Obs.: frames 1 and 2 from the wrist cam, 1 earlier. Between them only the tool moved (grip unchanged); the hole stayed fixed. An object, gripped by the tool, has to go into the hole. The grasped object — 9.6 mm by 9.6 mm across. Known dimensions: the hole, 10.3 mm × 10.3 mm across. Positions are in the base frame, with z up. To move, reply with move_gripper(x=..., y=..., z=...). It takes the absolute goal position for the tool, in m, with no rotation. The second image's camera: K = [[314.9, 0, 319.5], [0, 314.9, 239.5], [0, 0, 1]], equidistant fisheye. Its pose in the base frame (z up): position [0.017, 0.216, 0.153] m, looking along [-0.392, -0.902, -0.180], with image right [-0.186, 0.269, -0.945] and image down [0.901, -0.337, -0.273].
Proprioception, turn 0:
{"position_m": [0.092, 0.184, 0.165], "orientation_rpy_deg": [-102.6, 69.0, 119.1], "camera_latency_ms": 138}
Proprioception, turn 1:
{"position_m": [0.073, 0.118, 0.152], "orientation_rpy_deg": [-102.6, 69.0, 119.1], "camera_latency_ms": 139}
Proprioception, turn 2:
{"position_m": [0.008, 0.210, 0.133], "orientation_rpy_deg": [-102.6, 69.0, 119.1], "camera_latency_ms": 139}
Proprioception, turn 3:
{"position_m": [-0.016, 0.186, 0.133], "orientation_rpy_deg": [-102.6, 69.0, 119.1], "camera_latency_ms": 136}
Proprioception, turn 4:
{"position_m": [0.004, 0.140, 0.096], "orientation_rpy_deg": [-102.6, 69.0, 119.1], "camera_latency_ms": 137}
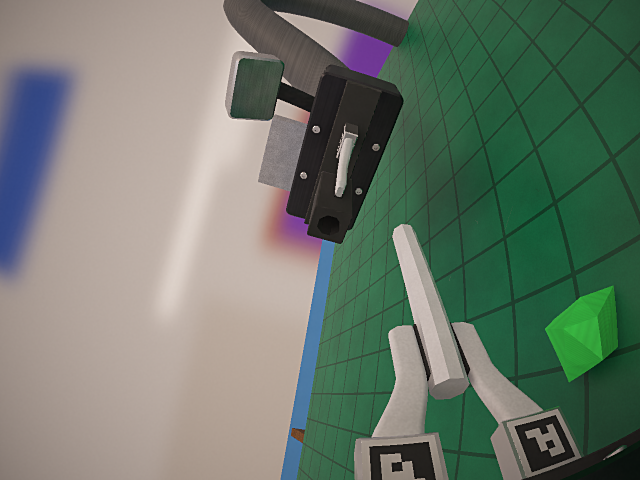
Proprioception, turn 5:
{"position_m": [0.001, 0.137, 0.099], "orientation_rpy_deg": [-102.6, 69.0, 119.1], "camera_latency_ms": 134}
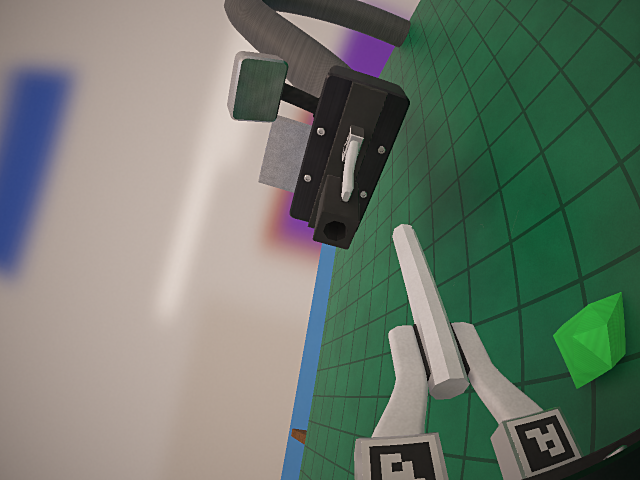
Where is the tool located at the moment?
[0.001, 0.137, 0.099]
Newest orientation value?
[-102.6, 69.0, 119.1]
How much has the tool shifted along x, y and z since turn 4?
[-0.003, -0.003, 0.003]
